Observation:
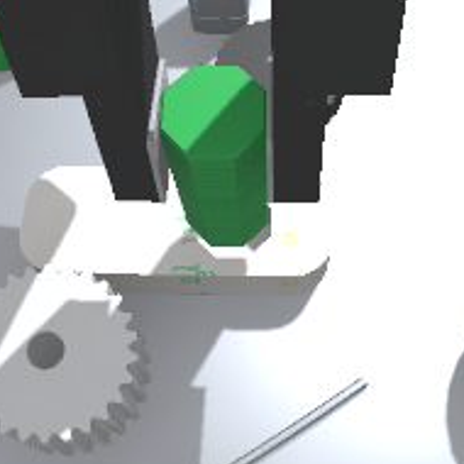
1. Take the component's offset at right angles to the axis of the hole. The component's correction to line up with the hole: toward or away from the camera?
Away
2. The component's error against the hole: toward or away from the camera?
Toward
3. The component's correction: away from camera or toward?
Away from the camera.
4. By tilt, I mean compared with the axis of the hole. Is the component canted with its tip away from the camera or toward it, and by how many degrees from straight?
Tip away from the camera, 7°
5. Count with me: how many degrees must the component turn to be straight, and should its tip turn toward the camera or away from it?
7 degrees, toward the camera.
